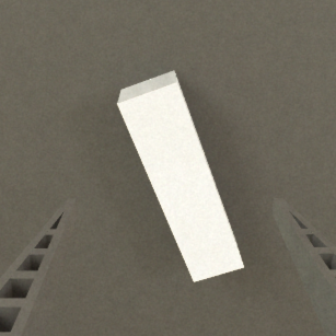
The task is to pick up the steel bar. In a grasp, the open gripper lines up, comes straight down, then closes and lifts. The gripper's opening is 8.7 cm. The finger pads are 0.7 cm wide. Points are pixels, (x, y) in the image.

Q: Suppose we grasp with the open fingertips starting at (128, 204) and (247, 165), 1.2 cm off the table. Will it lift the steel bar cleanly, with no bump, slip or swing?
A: Yes.
